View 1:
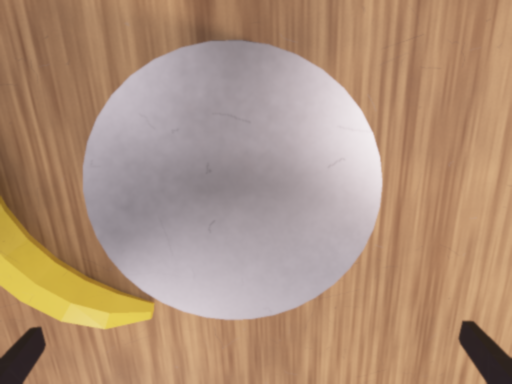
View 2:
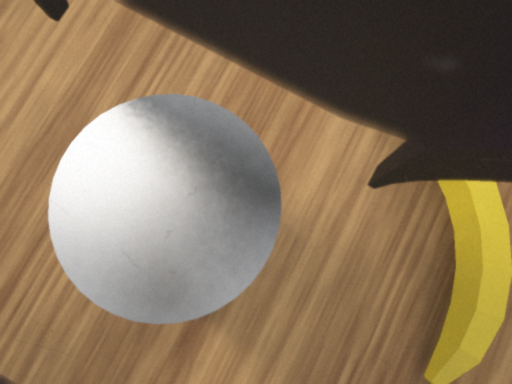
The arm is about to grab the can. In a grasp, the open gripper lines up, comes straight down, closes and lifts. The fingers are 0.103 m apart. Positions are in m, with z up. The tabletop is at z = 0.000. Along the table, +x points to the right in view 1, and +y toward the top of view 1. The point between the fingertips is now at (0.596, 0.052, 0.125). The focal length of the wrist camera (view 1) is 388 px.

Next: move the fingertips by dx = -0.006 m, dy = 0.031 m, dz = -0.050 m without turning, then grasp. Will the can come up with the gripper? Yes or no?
Yes
